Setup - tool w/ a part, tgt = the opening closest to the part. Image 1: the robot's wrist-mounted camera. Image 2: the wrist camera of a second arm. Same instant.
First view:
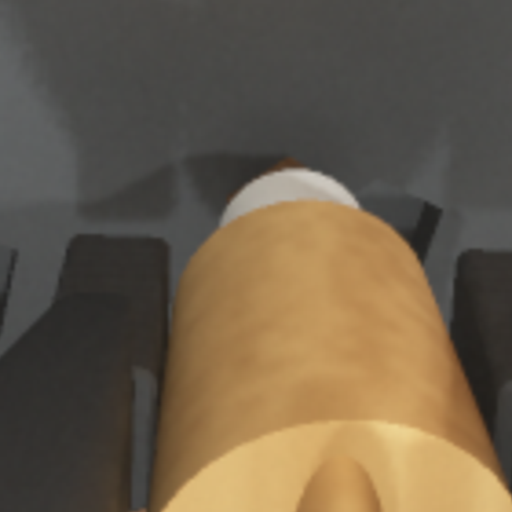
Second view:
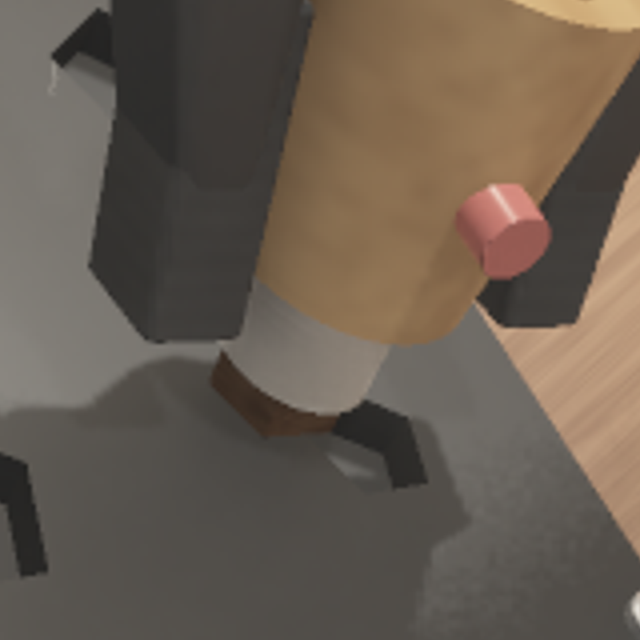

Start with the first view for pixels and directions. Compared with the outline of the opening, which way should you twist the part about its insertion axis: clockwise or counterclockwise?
Twist it counterclockwise.
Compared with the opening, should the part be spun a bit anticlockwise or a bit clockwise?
anticlockwise
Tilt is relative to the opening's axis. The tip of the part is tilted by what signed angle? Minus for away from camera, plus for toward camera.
-5°
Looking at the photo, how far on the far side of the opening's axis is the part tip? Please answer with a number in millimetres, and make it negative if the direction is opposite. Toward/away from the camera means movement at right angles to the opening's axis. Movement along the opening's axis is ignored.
-6
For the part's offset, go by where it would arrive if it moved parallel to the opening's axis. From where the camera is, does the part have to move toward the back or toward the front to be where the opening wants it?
back
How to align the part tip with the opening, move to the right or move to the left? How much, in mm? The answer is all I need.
right, 9 mm
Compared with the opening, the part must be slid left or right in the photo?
Right
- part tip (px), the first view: [288, 208]
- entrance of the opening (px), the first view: [379, 233]
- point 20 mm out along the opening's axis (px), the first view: [408, 362]
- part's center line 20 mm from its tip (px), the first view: [302, 324]
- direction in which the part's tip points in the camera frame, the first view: [-0.11, -0.50, 0.86]
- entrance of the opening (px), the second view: [368, 442]
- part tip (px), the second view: [271, 397]
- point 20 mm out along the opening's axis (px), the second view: [464, 301]
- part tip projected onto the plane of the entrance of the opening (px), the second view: [265, 406]
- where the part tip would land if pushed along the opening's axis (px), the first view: [287, 200]
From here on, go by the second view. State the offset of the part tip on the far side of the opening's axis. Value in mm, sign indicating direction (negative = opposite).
-4
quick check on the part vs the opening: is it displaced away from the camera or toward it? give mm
toward the camera, 4 mm
